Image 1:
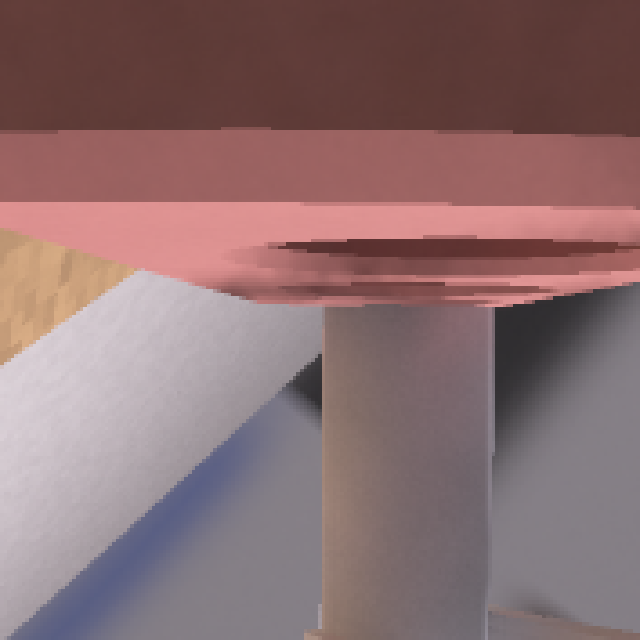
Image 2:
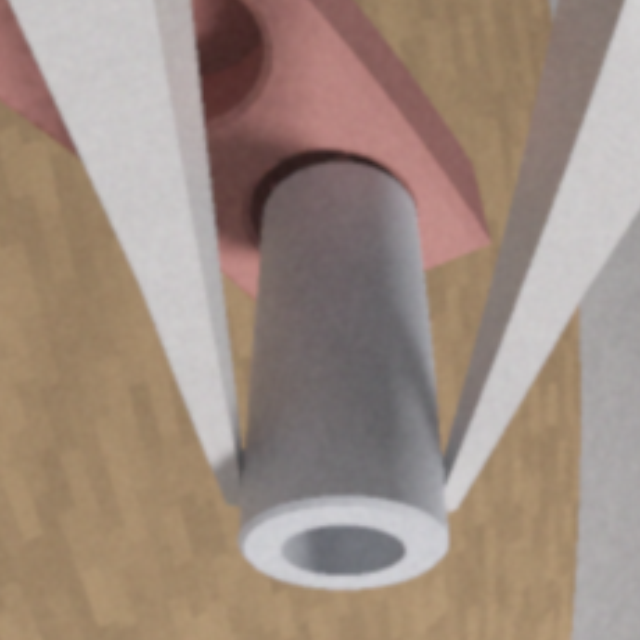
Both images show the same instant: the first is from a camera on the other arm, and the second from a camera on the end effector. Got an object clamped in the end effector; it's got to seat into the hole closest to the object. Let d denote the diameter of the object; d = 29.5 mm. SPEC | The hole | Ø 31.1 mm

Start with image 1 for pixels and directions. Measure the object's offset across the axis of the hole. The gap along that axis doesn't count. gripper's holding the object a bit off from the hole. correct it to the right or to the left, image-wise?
to the left
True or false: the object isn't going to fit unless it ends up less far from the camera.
True
